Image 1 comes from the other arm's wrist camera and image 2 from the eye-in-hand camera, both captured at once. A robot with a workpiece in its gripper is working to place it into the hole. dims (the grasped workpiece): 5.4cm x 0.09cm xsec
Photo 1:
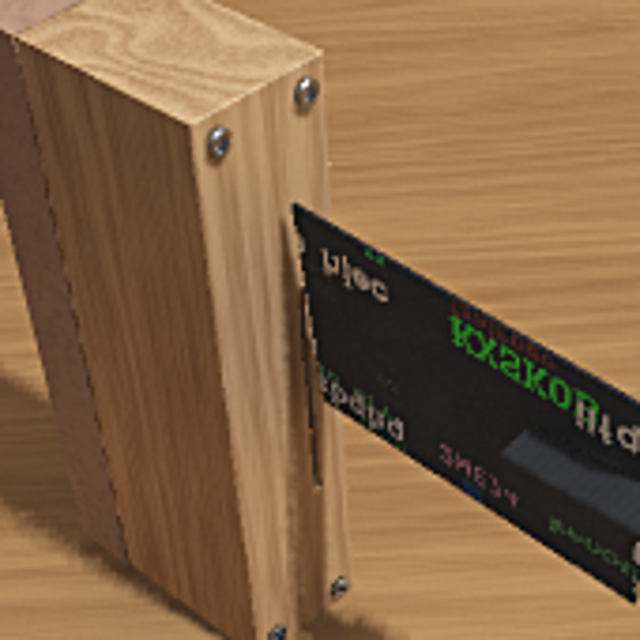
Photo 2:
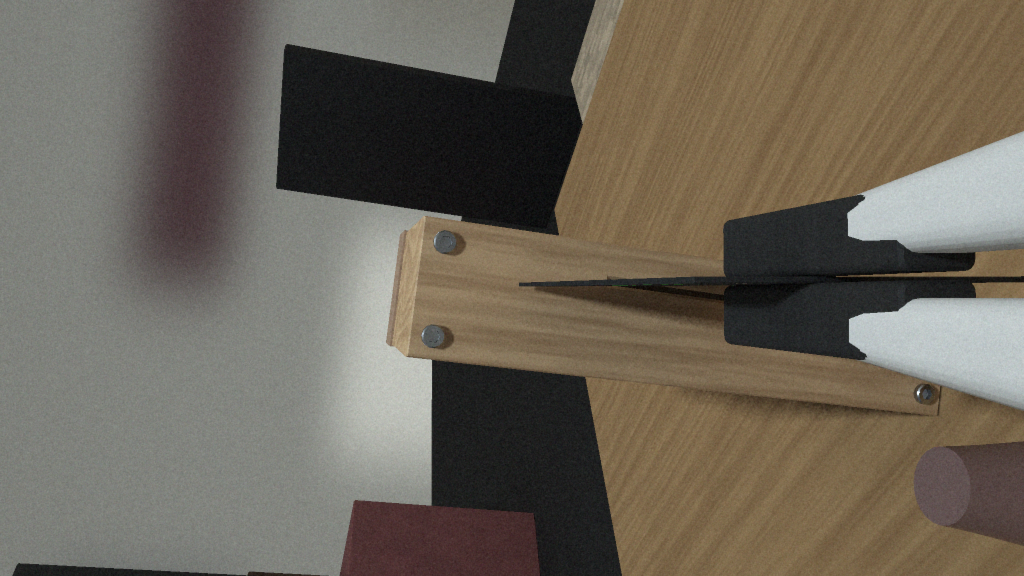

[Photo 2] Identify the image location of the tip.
(626, 284)
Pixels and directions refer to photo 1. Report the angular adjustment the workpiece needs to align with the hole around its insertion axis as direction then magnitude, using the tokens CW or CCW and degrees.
CW 8
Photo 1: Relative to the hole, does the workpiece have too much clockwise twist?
No.
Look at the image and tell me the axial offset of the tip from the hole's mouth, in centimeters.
0.14 cm
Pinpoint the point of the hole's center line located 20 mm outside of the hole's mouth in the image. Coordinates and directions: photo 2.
(752, 296)
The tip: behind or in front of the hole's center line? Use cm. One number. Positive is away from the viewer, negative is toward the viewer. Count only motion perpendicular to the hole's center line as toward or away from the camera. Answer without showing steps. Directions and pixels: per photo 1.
-1.76
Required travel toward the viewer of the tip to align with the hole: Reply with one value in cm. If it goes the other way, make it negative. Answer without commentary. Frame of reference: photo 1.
-1.76
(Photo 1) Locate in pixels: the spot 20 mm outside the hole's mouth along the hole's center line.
(377, 434)
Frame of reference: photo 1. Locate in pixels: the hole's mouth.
(311, 394)
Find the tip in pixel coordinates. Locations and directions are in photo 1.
(309, 308)
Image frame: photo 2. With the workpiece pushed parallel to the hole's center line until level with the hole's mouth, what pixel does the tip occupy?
(624, 284)
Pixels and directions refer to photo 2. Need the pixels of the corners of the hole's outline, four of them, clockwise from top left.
(612, 279), (807, 306), (806, 312), (612, 285)
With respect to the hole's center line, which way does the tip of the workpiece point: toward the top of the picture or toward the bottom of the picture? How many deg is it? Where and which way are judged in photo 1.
Up, 2°
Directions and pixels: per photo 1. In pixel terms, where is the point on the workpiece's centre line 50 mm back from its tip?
(493, 422)
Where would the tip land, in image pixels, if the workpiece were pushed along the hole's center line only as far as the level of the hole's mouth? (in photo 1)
(304, 305)
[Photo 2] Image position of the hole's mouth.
(712, 296)
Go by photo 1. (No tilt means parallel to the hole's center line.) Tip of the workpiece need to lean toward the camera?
No
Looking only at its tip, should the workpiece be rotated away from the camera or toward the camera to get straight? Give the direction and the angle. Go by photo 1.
Away from the camera, 2°
